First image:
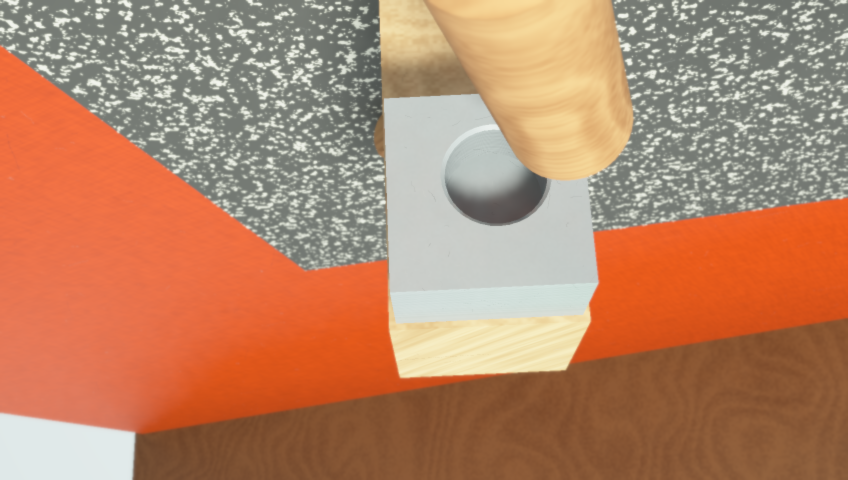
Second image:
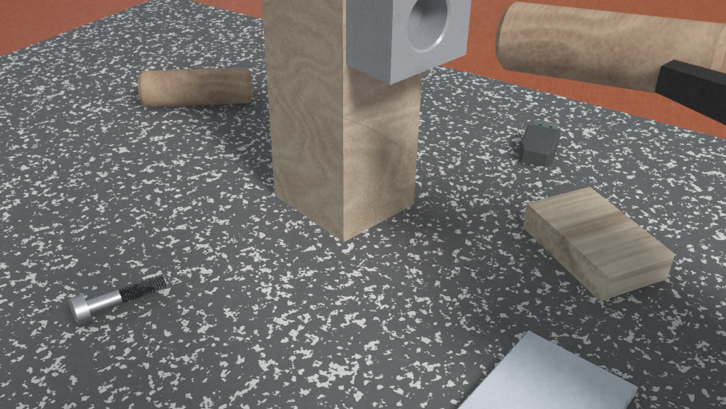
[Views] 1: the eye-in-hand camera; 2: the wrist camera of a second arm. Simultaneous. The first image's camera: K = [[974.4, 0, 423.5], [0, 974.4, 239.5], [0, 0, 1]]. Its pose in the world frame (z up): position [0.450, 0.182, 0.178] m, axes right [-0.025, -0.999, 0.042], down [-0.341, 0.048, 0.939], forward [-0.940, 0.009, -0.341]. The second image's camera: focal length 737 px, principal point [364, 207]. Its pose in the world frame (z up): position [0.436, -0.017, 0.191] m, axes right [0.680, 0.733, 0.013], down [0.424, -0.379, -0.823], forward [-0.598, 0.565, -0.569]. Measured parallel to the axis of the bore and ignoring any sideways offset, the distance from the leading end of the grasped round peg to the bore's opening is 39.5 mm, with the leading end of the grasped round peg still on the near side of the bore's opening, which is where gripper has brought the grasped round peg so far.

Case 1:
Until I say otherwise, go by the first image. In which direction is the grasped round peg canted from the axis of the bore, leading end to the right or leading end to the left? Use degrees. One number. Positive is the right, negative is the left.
+13

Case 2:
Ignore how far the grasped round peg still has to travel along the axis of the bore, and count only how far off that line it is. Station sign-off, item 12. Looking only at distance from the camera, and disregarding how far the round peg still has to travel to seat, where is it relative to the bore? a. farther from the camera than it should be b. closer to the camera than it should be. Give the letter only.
b

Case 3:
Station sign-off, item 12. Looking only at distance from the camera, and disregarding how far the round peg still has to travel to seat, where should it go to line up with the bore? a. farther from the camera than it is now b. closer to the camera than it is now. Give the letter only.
a

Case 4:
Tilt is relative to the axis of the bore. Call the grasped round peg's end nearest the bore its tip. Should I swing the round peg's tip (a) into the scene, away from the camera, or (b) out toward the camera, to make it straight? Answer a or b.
b

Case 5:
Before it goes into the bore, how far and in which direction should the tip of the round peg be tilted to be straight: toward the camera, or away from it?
9° toward the camera
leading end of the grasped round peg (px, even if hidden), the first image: [570, 123]
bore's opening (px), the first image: [496, 174]
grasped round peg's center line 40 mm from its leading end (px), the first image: [526, 11]
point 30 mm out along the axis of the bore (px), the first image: [503, 103]
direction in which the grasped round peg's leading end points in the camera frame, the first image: [0.27, 0.23, 0.94]
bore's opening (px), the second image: [429, 21]
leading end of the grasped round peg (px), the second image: [506, 35]
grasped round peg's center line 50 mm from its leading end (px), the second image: [680, 58]
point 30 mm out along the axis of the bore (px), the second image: [497, 47]
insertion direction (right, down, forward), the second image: [-0.68, -0.42, 0.60]
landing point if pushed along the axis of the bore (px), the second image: [411, 1]
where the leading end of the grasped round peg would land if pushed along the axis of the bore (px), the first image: [546, 214]

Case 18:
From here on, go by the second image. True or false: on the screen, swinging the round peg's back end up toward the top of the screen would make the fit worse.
True
